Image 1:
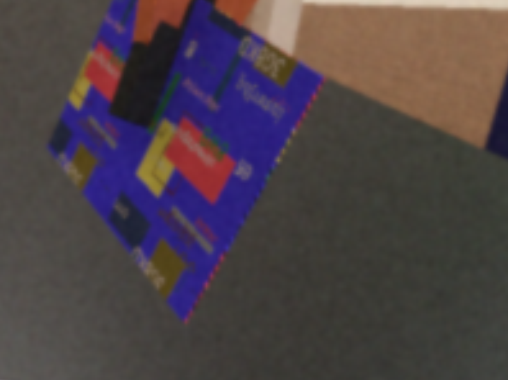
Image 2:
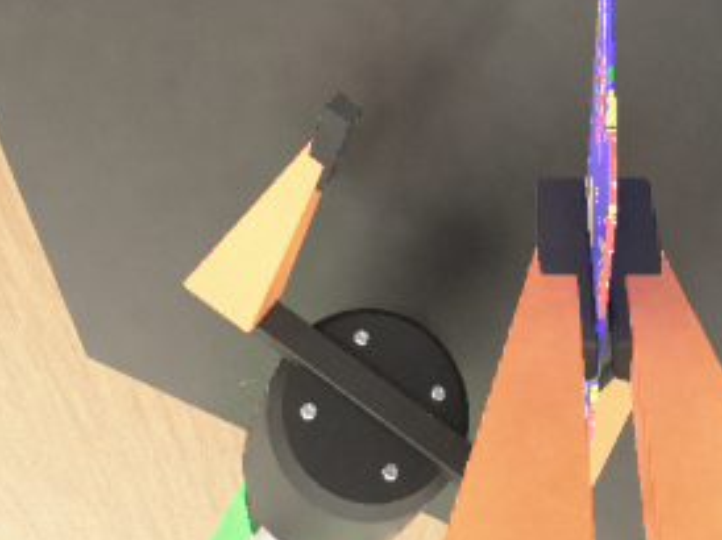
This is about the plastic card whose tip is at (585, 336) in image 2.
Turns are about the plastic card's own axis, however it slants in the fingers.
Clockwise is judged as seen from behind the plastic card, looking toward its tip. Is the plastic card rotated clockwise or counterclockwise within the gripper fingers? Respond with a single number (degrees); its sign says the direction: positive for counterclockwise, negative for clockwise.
-3

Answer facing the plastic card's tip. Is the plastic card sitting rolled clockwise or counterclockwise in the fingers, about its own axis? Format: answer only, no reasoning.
counterclockwise

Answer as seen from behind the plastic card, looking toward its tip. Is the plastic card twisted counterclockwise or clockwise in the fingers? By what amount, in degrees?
3 deg clockwise
